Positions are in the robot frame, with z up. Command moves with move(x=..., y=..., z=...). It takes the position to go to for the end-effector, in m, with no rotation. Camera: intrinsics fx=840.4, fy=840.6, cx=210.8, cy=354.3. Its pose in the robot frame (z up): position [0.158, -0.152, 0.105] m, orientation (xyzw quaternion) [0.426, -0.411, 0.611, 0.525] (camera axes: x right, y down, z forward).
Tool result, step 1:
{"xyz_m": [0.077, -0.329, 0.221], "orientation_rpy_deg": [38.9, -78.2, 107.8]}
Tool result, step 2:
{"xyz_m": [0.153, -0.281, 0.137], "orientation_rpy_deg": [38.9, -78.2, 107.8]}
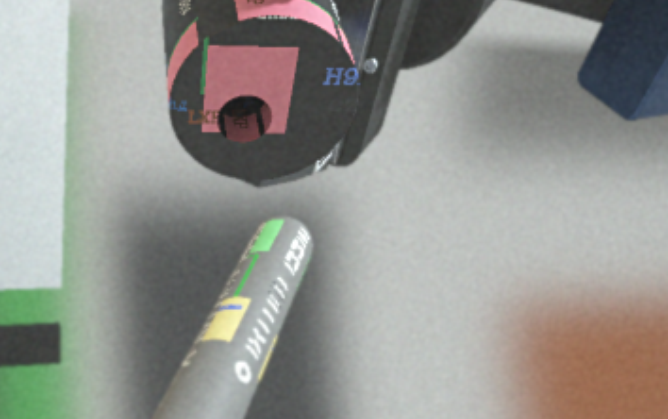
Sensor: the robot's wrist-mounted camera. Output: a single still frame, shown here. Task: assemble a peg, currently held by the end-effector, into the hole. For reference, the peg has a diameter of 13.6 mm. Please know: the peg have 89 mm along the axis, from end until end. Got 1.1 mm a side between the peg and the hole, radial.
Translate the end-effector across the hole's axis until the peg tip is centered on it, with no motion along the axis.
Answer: move(x=0.148, y=-0.289, z=0.136)
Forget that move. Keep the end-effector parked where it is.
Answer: move(x=0.153, y=-0.281, z=0.137)
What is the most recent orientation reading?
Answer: [38.9, -78.2, 107.8]
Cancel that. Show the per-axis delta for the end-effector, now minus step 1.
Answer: [0.076, 0.048, -0.084]
